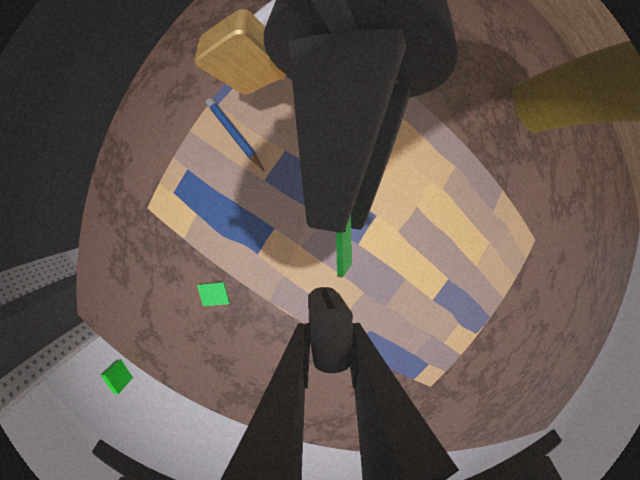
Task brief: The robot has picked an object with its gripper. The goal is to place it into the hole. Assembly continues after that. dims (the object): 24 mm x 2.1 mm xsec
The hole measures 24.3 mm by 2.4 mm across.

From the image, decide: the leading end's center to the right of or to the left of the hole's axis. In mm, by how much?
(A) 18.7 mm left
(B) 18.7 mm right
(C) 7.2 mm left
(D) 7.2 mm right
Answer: D

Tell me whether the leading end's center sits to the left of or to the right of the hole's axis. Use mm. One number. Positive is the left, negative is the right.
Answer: -7.2

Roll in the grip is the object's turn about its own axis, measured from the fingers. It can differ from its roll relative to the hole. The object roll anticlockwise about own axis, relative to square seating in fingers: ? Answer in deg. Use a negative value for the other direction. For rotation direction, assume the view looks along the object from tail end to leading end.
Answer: 7

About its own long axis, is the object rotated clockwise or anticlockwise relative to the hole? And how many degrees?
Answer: clockwise, 21°
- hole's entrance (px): [326, 297]
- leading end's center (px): [345, 270]
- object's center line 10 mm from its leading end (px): [344, 243]
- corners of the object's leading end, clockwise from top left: [347, 264], [352, 264], [343, 277], [337, 277]
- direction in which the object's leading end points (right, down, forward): [0.04, 1.00, 0.06]
